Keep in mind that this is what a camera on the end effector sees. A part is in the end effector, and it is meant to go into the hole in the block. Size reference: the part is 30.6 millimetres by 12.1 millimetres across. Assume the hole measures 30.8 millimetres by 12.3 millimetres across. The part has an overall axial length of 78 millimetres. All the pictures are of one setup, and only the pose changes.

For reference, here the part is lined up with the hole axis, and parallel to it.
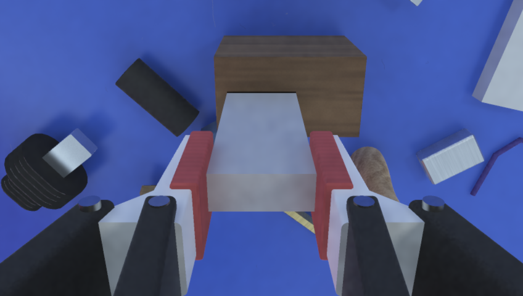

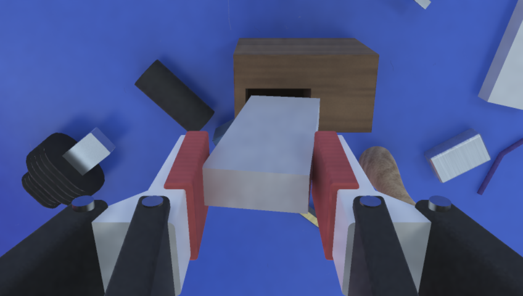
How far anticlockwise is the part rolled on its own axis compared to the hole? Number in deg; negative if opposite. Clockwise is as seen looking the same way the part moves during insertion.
0
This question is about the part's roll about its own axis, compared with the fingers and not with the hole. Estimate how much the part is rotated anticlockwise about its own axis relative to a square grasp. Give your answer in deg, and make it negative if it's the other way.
0
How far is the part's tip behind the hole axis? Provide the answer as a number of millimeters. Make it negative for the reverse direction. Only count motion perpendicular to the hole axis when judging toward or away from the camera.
1
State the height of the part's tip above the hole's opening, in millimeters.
11 mm

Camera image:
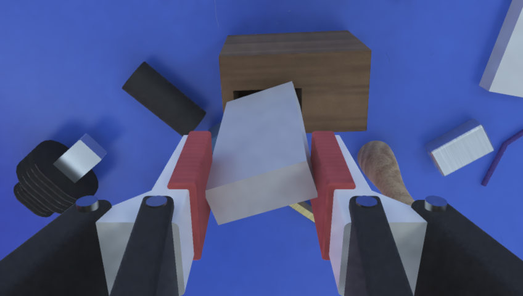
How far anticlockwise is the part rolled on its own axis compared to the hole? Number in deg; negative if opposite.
16
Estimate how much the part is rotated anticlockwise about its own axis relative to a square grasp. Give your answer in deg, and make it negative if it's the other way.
19
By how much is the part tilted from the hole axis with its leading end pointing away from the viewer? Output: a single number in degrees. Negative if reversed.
-1
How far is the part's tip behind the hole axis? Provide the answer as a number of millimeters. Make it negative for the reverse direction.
0
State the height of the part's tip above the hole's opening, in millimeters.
3 mm

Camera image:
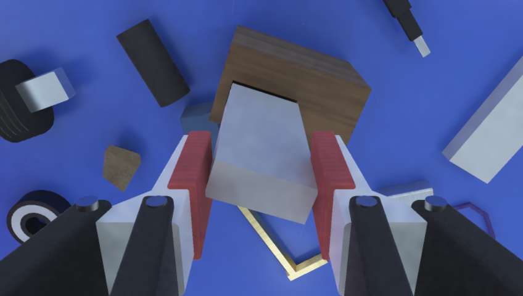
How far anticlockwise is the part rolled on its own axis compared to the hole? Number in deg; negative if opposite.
0
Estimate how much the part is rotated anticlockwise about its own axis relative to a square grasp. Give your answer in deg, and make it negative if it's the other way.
-18
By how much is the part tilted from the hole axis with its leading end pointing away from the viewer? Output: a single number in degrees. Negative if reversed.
0
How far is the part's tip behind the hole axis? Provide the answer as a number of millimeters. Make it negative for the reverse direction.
0
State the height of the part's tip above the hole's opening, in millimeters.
4 mm

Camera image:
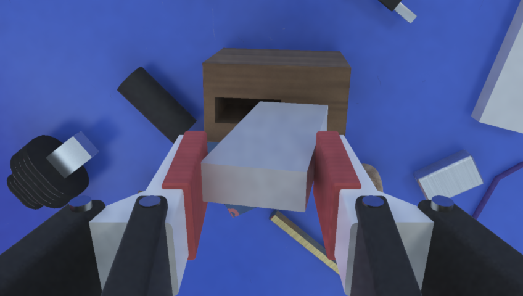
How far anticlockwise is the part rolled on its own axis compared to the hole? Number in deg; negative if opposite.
1
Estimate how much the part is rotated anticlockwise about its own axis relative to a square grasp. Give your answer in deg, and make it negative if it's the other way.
0
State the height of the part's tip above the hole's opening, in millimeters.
5 mm

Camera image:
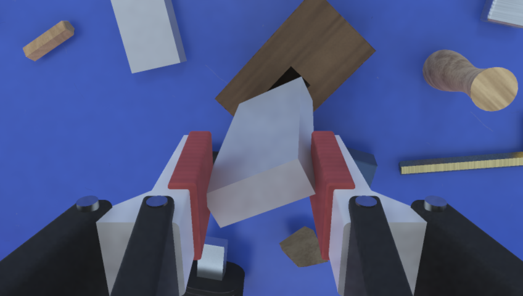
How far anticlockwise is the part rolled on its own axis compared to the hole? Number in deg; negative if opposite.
-22
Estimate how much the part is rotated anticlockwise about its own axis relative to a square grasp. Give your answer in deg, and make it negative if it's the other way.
26
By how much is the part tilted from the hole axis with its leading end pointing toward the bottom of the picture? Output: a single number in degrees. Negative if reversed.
-10
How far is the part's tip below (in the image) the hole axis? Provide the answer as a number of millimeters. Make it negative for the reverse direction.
0
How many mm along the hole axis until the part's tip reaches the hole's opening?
Hard to tell when looking along the axis: roughly 0 to 20 mm. A look from the side would settle it.

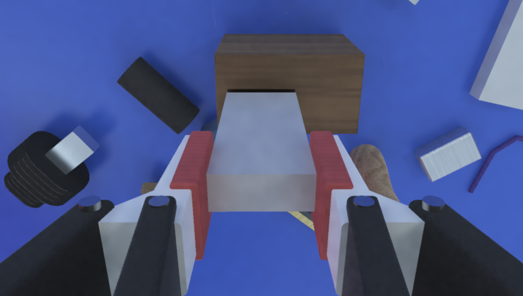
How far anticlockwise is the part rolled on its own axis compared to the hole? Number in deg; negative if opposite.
0
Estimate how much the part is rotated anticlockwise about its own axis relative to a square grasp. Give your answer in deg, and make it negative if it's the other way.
0
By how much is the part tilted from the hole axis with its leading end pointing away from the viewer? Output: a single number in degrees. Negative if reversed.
0
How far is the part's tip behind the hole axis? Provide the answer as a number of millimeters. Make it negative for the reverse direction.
0
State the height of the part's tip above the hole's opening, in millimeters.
5 mm

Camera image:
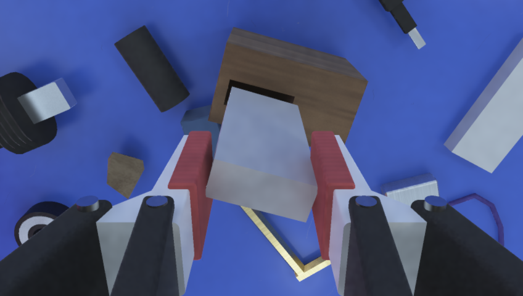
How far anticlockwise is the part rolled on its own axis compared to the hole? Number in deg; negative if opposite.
-1
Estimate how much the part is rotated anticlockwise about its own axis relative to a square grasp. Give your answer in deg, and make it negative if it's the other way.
-17
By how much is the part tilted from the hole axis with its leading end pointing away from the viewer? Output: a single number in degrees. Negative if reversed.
0
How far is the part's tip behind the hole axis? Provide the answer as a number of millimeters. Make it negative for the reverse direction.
2
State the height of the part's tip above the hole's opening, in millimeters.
6 mm
